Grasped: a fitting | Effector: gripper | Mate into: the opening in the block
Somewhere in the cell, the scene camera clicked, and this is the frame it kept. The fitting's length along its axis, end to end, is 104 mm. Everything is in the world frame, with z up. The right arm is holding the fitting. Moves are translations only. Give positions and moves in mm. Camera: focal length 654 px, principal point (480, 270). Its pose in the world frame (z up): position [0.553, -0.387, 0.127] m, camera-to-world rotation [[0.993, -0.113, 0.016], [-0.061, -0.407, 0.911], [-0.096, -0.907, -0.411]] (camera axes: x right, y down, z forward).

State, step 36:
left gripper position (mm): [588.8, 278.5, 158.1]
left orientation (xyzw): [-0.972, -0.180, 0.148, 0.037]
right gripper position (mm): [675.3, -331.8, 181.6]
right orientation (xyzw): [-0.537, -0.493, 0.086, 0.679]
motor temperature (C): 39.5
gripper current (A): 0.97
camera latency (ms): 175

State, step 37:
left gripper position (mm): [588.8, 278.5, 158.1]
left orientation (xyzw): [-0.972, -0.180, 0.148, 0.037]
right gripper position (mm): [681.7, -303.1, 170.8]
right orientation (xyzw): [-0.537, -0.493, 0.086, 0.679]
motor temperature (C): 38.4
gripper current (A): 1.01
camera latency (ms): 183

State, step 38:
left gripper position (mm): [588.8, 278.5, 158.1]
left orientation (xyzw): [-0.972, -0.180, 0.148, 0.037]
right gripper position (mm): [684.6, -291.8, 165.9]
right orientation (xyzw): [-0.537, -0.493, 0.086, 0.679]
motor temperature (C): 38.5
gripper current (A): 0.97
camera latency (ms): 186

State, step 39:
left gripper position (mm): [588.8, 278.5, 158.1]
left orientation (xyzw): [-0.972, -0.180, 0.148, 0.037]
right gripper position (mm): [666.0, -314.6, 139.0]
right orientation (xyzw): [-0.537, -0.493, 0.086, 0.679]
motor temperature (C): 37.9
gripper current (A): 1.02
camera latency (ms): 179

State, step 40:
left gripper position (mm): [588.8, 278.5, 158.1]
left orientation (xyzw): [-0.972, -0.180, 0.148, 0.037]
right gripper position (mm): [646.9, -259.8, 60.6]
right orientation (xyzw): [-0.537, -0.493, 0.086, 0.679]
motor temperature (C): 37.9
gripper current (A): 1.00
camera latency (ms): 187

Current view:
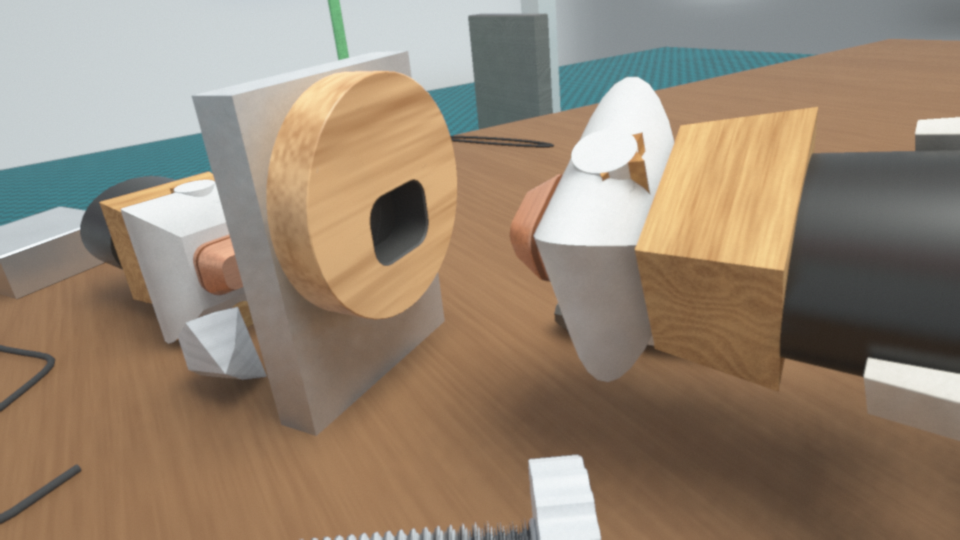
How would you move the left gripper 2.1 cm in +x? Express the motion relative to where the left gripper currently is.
[21.0, 0.0, 0.0]
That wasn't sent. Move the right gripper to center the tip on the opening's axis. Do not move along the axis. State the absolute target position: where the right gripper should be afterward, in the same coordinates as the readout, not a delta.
[645.6, -261.8, 58.4]
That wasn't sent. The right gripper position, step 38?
[684.6, -291.8, 165.9]
